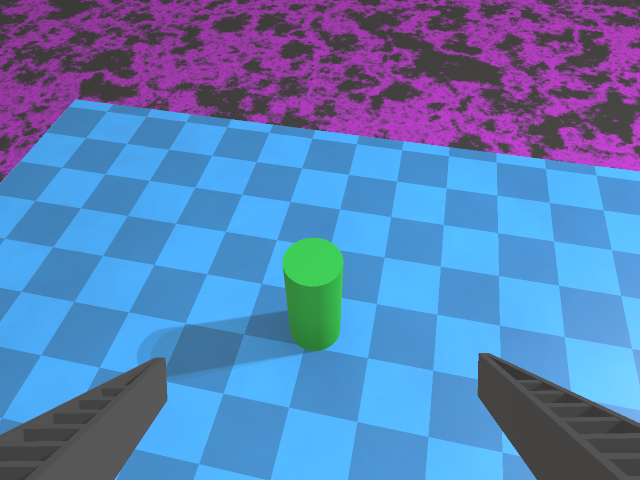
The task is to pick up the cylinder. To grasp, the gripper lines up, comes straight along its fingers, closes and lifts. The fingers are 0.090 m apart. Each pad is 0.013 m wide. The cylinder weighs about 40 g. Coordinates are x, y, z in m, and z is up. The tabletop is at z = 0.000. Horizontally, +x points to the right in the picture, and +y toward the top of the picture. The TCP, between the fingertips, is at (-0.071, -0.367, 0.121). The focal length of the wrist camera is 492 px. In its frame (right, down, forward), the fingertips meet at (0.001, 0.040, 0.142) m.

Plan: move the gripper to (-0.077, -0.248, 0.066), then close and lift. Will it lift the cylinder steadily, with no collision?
No

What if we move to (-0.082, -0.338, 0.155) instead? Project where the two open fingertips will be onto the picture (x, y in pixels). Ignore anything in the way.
(114, 225) and (444, 220)

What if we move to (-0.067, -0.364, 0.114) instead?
(187, 378) and (484, 374)
